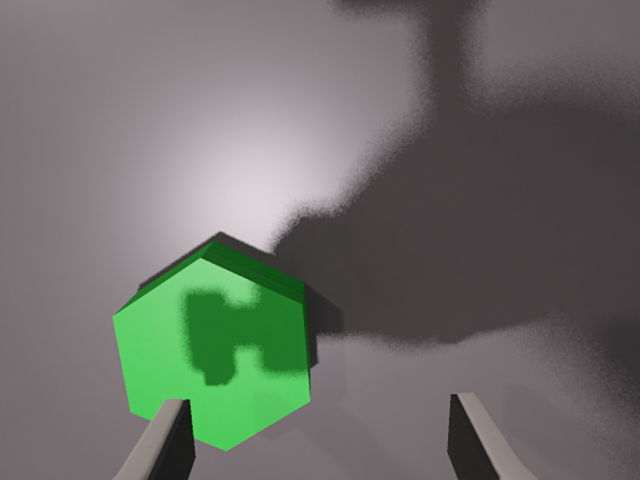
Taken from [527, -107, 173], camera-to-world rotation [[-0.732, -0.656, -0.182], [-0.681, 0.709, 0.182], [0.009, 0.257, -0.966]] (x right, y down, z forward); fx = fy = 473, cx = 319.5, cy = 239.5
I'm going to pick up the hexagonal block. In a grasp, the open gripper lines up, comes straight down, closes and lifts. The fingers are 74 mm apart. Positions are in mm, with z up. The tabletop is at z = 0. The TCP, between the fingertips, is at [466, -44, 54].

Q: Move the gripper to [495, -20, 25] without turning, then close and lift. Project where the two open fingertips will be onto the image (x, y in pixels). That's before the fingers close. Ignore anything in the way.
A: [105, 373] and [319, 368]

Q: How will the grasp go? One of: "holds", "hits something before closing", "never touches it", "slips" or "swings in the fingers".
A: never touches it
